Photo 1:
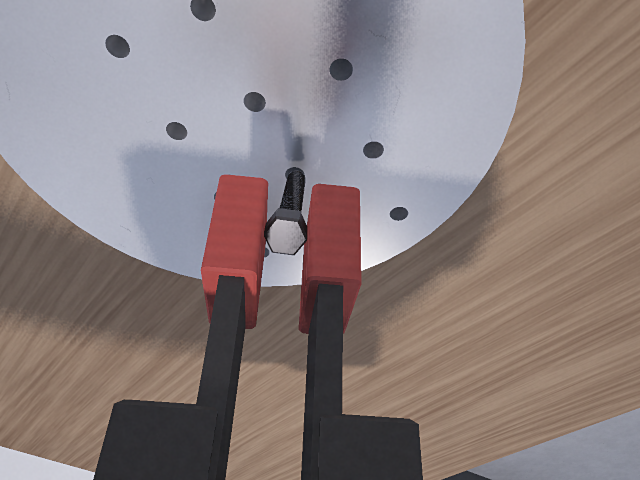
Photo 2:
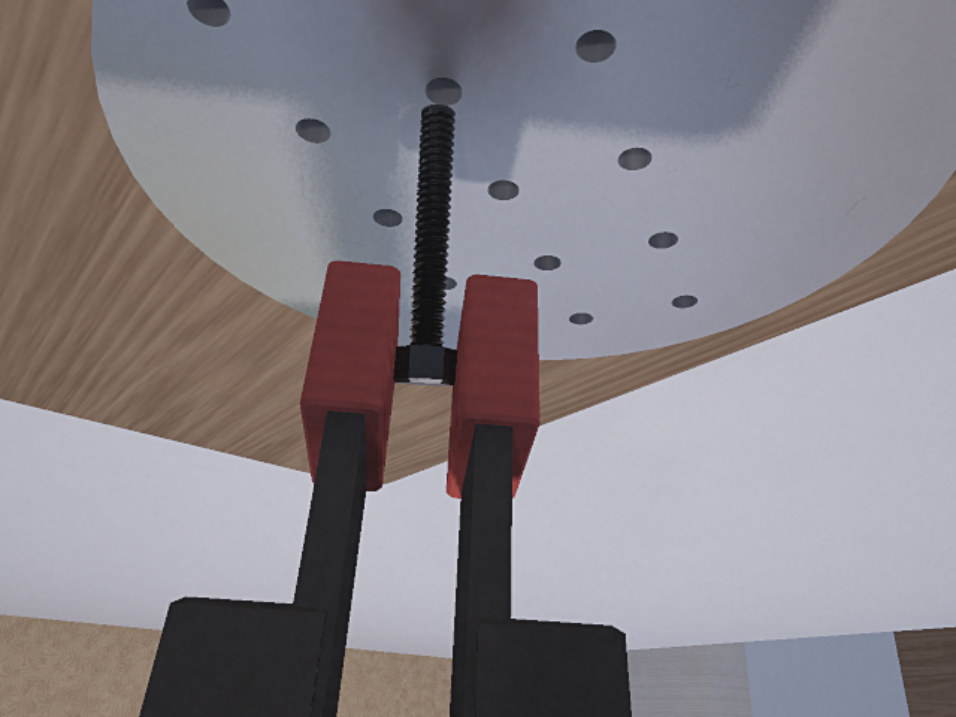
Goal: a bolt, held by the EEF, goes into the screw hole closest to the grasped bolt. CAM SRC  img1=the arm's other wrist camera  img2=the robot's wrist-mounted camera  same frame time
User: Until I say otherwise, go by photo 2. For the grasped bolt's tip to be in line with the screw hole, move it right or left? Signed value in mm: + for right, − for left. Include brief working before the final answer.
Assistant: Leading end at (438, 111), screw hole at (443, 91)
Gap along the axis ≈ 2.8 mm
Pushed straight in, it lands at (439, 96)
Its miss has a component of 3.8 px left
Scale that way ≈ 7.07 px/mm
Offset = 3.8 / 7.07 = 0.5 mm
Answer: 0.5
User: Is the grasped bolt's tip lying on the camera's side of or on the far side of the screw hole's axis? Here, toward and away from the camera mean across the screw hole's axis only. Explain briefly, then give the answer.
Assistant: Photo 2: leading end at (438, 111), screw hole at (443, 91)
Photo 1: leading end at (296, 179), screw hole at (294, 175)
Let g be the gap along the axis, d the offset away from photo 2's camera, and s the offset to the right in photo 2
s ≈ -0.5 mm
In photo 2 it looks 2.6 mm out along the axis: 0.7 g + 0.71 d = 2.6
In photo 1 it looks 1.0 mm out along the axis: 0.61 g - 0.79 d = 1.0
Solving: g = 2.8 mm, d = 0.9 mm
Answer: Far side
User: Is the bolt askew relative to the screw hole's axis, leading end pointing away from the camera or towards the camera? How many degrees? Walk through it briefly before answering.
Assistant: If it were straight, the bolt would be seen about 46° from end-on
It's seen about 67° from end-on
Its back end leans 67 - 46 = 21° away from the camera, so its leading end points towards the camera
Answer: Towards, 21 degrees
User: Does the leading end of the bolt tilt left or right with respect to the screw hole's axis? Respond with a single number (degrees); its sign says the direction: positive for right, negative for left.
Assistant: -2
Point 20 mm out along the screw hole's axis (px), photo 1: (289, 226)
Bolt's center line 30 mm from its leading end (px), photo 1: (288, 220)
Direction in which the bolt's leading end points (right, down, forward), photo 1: [0.01, -0.40, 0.92]
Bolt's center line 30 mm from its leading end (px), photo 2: (427, 322)
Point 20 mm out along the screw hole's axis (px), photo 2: (434, 206)
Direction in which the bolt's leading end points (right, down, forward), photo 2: [0.04, -1.00, 0.09]
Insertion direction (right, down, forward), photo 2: [0.04, -0.90, 0.44]
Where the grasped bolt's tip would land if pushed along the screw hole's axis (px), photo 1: (297, 172)
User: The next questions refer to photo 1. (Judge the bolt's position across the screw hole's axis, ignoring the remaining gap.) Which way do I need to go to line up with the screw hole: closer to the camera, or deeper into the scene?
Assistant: Deeper into the scene.
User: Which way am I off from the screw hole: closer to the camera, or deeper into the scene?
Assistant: Closer to the camera.
